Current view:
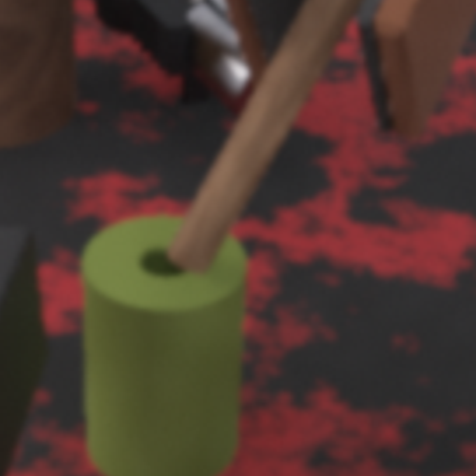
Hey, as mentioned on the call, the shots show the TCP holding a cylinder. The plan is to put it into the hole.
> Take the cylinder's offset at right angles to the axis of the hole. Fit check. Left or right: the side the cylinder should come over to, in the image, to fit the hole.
Left
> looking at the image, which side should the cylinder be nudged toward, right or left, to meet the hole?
left
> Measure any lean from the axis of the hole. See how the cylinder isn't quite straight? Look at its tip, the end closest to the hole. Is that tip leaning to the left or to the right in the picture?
Left
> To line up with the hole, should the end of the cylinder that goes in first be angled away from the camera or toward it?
away
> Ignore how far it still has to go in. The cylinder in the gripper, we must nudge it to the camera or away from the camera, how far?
Away from the camera, 1.7 mm.
